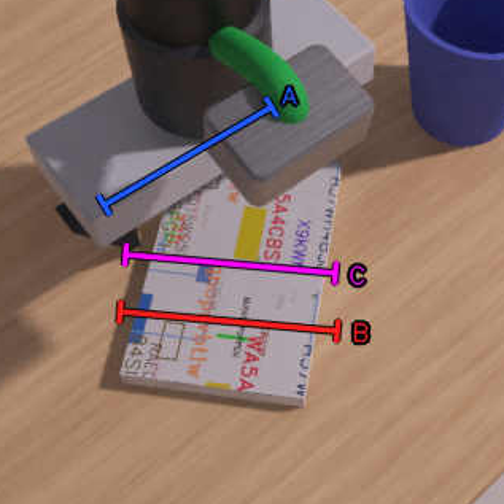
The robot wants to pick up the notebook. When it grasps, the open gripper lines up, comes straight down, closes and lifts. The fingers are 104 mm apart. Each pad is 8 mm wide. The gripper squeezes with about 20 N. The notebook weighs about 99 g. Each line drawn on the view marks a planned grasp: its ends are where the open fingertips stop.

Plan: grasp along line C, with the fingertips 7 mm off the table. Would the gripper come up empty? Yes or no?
No
